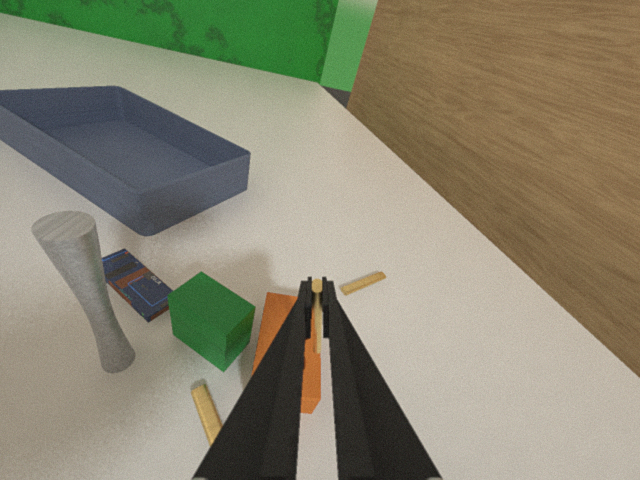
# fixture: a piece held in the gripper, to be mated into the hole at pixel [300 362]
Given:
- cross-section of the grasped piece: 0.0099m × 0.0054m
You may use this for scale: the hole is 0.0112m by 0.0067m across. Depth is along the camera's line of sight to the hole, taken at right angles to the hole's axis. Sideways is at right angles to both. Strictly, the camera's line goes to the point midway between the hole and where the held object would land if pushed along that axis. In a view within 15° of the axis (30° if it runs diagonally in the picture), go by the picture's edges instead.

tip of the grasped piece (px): (317, 346)
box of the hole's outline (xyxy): [295, 353, 305, 370]
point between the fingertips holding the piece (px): (317, 290)
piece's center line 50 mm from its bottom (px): (317, 295)
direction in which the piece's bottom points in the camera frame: [0.00, 0.78, 0.63]
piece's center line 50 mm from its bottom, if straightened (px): (340, 297)
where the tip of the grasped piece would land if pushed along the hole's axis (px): (311, 357)

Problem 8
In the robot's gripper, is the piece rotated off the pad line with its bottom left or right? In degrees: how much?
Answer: 0°

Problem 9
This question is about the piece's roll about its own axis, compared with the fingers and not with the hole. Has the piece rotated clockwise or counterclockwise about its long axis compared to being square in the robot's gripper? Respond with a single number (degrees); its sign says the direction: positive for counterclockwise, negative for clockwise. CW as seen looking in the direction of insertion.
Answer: 0

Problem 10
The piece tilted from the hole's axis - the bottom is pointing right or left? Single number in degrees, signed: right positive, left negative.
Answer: 13

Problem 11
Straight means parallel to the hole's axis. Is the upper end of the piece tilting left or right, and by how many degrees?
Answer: Left, 13 degrees

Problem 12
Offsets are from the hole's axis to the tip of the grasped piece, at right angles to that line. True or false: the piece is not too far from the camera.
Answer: False

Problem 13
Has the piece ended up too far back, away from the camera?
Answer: Yes
